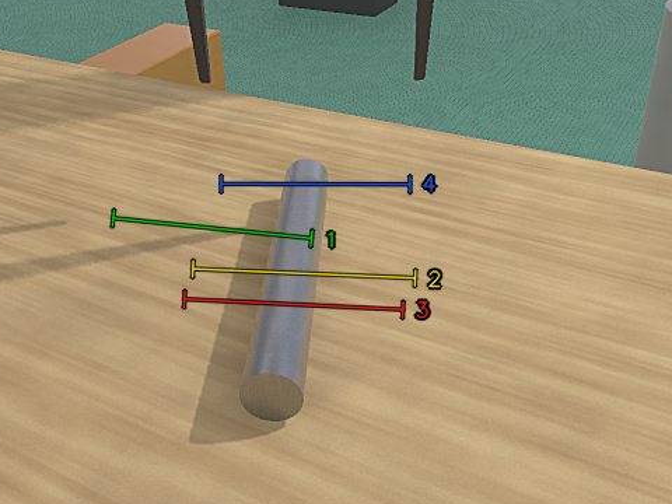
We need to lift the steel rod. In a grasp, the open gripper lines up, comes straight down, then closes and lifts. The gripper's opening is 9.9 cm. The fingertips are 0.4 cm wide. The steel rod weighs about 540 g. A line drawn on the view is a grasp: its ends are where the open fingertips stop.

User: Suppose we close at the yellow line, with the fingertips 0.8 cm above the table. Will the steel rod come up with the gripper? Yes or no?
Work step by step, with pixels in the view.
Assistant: Open fingertips: [192, 268] and [415, 278]
Way in: clear.
The fingers overlap it by 1.5 cm from their tips.
Width at the pads: 2.3 cm
Once gripped, the pads press on it head-on.
Weight: about 540 g
Center of mass: [292, 266], 0.1 cm horizontally from the middle of where it's gripped
The pads can hold that.
Answer: Yes
